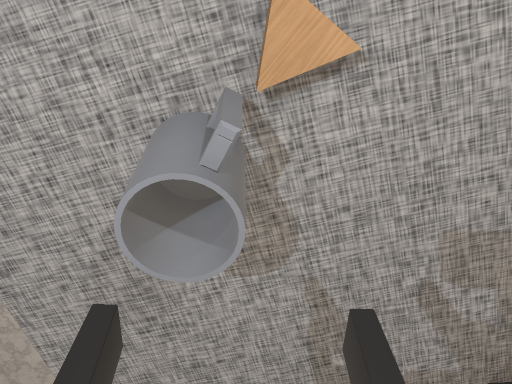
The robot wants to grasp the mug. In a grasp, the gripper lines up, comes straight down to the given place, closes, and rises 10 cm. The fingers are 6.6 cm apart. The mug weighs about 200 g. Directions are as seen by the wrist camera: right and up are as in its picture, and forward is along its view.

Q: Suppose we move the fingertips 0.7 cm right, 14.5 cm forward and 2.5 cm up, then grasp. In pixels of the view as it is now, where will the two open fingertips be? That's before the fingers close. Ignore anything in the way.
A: (203, 215) and (311, 218)

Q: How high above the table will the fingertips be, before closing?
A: 6.7 cm

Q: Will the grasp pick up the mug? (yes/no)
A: yes

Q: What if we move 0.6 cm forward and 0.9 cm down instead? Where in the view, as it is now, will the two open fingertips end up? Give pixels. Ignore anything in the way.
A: (126, 351) and (341, 354)

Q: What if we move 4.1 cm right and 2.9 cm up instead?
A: (262, 228) and (484, 233)

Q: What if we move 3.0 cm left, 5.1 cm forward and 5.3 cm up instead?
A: (83, 157) and (248, 162)

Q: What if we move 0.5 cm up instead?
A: (120, 310) and (345, 314)

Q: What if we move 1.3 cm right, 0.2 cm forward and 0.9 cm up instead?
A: (166, 293) and (387, 298)

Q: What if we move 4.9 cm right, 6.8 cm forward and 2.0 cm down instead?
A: (277, 326) and (425, 329)

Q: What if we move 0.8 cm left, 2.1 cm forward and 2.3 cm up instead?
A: (114, 239) and (309, 244)
